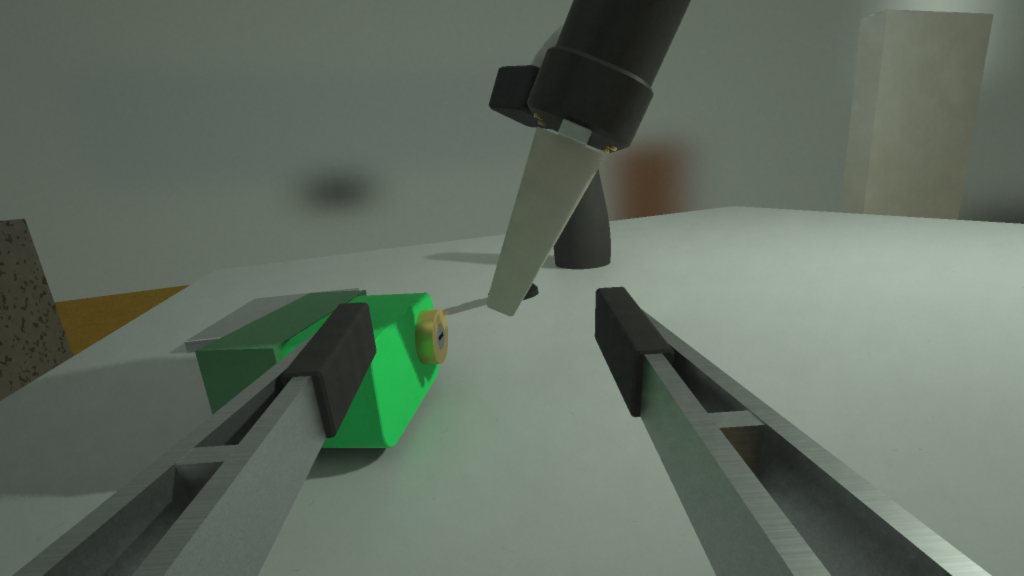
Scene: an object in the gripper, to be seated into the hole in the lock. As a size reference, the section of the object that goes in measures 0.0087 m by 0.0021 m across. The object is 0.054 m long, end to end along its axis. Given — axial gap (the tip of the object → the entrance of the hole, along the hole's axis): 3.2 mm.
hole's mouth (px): [440, 336]
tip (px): [442, 312]
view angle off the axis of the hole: 73.6°
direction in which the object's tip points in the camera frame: [-0.95, 0.26, -0.15]
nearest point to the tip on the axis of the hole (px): [446, 336]
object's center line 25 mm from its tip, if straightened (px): [487, 311]
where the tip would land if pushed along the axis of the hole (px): [437, 313]
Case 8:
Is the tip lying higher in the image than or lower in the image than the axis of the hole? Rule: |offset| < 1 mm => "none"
higher
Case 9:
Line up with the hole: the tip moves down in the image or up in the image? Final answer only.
down
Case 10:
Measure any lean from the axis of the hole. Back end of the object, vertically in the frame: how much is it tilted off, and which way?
13.8°, up
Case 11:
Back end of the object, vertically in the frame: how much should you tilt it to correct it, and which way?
13.8°, down
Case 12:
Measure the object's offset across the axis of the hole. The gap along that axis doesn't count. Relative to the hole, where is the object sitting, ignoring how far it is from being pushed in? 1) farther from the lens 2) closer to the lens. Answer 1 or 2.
2
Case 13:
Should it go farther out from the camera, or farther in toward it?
Farther out from the camera, 6.1 mm.
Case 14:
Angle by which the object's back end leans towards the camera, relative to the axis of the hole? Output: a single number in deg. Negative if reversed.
-15.1
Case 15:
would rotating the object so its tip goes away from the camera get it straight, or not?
yes
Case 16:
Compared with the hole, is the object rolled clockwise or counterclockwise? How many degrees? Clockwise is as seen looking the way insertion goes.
Hard to tell from this view: probably between 10.0° clockwise and 20.0° counterclockwise. A closer look or another angle would help.
